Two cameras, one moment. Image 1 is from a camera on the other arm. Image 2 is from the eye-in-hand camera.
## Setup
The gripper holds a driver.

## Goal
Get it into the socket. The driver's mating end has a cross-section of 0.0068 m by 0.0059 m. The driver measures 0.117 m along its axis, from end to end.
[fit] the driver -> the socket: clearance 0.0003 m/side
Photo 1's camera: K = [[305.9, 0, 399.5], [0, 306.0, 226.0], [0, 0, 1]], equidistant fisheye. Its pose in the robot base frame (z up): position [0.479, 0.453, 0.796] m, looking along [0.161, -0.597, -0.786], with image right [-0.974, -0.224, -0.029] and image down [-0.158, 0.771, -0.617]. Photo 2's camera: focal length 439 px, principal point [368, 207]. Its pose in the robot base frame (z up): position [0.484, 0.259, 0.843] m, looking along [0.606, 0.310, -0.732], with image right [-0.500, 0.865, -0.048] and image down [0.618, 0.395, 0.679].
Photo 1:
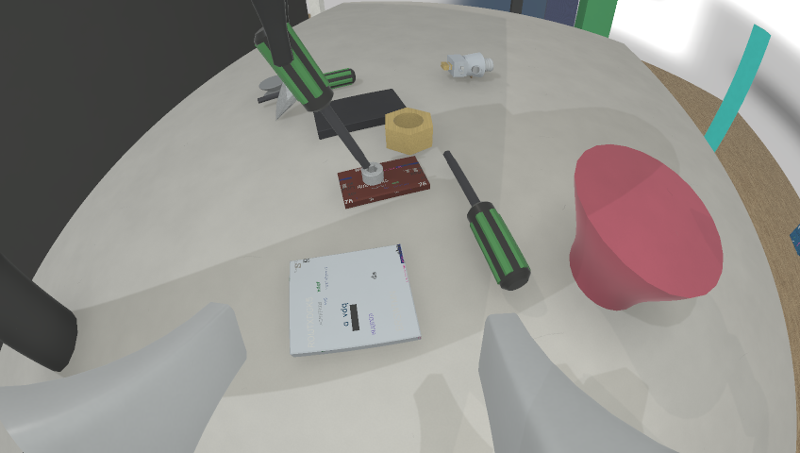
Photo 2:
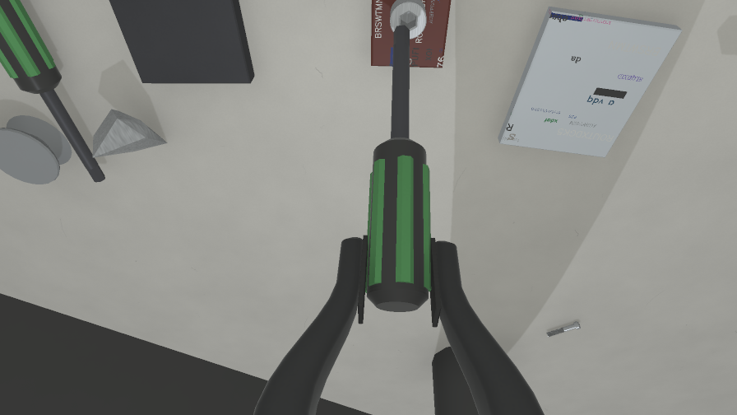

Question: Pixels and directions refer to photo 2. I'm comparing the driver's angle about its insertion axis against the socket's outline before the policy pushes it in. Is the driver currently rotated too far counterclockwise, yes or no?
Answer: No.
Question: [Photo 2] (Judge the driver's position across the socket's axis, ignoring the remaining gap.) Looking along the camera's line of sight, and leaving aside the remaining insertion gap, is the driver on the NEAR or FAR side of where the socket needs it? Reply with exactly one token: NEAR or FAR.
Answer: FAR
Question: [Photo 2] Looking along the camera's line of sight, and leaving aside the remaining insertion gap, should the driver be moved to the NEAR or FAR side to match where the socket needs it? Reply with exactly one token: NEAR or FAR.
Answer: NEAR
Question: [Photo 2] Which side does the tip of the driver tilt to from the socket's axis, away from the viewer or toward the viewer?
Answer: toward
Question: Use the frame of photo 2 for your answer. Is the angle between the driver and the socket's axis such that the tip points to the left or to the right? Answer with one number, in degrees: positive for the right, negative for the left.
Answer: 2
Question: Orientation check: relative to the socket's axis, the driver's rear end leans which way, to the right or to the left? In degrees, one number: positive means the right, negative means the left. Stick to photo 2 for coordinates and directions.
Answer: -2
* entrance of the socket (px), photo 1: [372, 168]
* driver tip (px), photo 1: [366, 166]
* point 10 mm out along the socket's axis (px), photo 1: [370, 157]
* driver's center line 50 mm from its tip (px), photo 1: [330, 115]
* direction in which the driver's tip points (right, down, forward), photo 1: [0.37, 0.49, 0.79]
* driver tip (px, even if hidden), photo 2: [401, 30]
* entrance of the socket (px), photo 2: [408, 21]
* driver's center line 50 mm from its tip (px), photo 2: [400, 127]
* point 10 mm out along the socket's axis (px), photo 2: [408, 30]
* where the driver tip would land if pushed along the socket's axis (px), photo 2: [401, 29]
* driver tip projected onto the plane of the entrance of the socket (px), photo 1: [366, 167]
